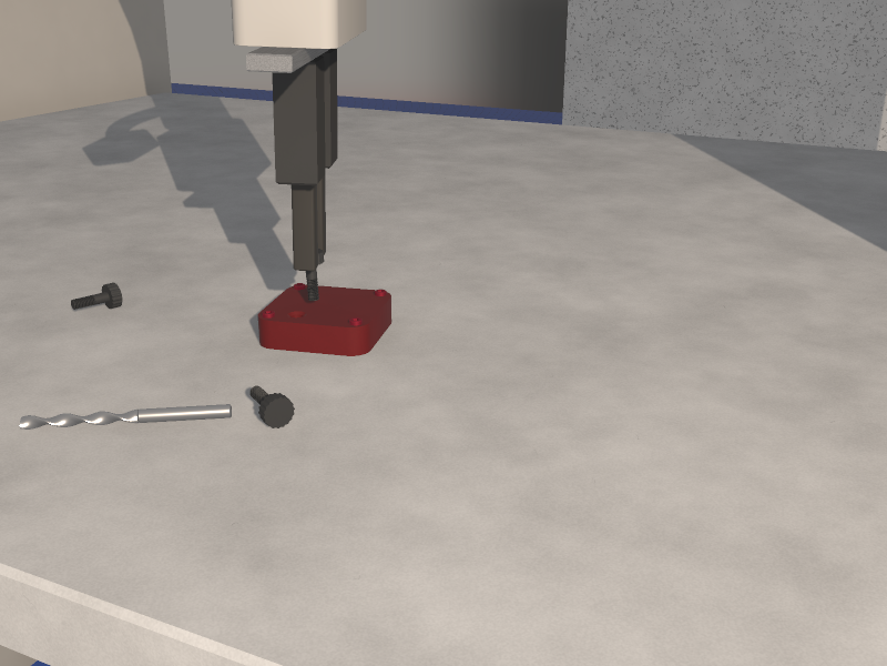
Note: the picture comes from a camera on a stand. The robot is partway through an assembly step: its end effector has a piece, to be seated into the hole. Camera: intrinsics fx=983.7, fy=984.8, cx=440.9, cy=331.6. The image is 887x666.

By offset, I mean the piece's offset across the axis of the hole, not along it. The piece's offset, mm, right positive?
7.6 mm
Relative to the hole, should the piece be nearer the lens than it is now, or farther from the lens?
Nearer
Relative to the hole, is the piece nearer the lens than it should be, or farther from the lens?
Farther
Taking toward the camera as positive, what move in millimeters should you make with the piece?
7.5 mm
